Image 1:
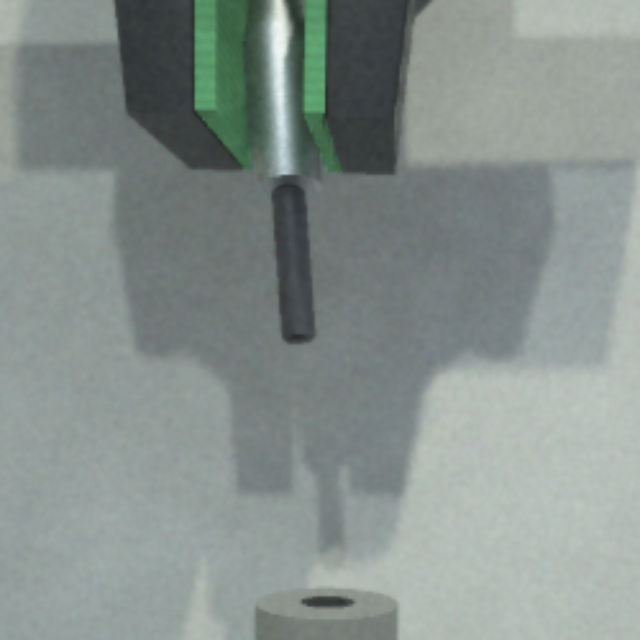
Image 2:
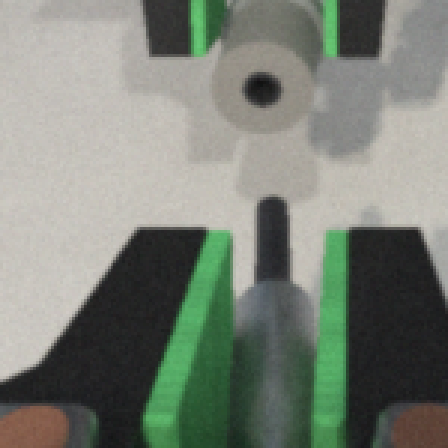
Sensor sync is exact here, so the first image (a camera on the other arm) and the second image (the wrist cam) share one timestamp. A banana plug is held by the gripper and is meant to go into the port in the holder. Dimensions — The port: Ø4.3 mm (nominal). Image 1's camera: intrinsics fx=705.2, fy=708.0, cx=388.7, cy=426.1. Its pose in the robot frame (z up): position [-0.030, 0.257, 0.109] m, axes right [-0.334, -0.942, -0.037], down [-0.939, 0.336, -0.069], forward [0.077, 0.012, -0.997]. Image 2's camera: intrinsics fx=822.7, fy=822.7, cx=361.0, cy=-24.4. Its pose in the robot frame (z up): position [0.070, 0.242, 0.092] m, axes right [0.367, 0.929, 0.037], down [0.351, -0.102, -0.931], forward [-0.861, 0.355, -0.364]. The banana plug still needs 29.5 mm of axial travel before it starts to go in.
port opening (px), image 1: (327, 602)
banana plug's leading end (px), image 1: (299, 342)
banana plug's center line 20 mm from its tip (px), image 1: (287, 171)
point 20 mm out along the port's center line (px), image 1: (333, 424)
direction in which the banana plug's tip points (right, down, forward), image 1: [0.07, 1.00, -0.03]
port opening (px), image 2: (262, 89)
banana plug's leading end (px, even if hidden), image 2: (272, 206)
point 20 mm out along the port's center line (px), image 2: (246, 158)
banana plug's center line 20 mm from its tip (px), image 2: (273, 326)
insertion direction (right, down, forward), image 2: [-0.01, -0.33, 0.94]
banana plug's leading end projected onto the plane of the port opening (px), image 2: (290, 94)
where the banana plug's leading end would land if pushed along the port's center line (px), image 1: (291, 599)
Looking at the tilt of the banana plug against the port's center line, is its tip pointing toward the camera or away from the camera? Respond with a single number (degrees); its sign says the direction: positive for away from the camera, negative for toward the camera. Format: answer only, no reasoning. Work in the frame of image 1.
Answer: -0.8
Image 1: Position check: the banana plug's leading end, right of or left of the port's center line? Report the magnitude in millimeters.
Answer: 4.2 mm left
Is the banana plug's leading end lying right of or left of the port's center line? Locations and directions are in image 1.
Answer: left
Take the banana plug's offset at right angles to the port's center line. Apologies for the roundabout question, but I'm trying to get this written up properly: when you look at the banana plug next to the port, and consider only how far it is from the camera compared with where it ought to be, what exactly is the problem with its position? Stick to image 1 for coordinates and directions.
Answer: It's too far from the camera
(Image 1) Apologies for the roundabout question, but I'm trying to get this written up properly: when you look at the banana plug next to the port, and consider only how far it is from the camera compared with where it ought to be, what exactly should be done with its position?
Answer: Move it closer to the camera
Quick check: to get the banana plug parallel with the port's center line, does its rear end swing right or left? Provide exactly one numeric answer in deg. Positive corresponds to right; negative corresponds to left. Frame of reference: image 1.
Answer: 5.8
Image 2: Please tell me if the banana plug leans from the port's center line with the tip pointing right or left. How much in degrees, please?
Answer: 5.8° left
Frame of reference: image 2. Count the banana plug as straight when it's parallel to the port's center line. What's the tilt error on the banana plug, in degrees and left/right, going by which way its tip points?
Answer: 5.8° left
